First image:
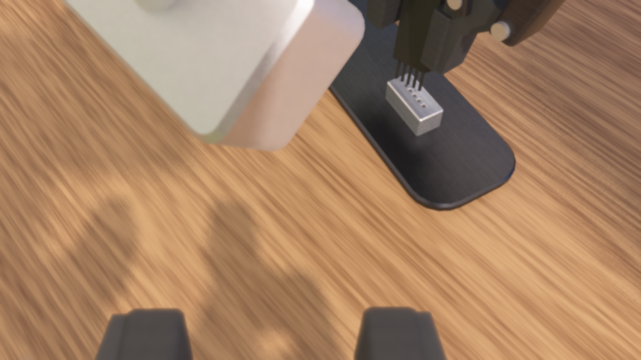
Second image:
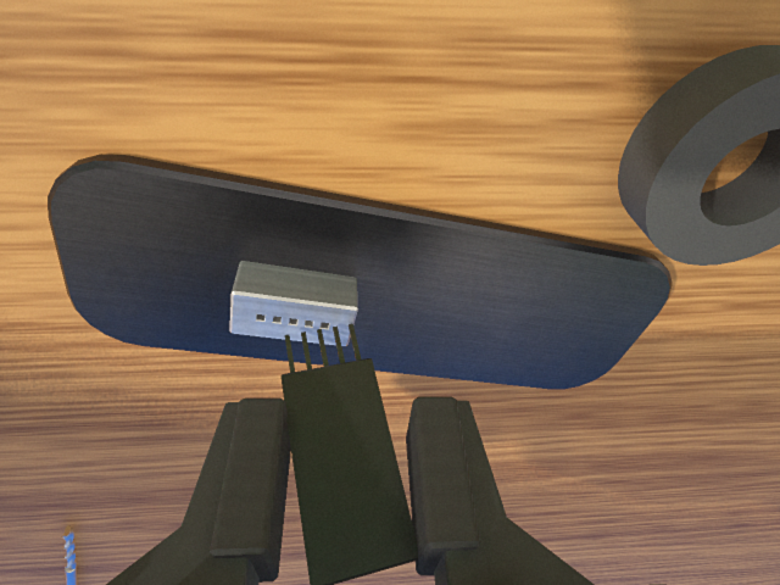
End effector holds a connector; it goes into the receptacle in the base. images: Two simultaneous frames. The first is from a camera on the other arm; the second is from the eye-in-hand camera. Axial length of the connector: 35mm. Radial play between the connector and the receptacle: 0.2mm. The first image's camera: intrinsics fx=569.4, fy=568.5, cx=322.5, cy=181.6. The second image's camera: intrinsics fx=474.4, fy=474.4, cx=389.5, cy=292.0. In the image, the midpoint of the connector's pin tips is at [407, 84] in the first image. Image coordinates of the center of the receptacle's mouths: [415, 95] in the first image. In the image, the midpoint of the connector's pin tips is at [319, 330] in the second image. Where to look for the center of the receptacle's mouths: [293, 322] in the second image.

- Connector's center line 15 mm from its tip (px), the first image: [416, 40]
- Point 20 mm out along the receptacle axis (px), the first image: [423, 48]
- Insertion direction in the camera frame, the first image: [0.01, 0.56, 0.83]
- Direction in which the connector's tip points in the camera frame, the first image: [-0.10, 0.81, 0.58]
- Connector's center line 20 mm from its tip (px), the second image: [343, 456]
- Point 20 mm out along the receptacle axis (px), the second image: [280, 431]
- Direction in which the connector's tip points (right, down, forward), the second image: [-0.24, -0.84, 0.49]
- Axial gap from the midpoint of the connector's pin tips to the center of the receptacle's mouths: 0.13 cm
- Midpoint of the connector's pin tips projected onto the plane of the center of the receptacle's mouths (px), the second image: [319, 324]
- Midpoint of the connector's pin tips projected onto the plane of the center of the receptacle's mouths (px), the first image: [407, 87]

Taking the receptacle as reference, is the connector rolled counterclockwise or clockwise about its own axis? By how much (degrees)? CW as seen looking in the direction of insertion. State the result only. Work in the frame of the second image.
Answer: Counterclockwise, 11 degrees

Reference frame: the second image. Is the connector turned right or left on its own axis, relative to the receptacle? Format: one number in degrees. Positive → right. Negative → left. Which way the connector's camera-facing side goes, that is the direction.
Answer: -11

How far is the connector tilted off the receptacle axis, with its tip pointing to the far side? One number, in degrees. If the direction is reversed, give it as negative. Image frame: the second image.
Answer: -16

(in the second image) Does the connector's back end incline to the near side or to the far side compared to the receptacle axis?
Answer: Far side

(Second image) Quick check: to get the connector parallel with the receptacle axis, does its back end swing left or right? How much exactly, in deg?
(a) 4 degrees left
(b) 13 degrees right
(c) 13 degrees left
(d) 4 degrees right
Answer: c

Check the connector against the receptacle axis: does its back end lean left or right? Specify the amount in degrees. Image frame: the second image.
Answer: Right, 13 degrees
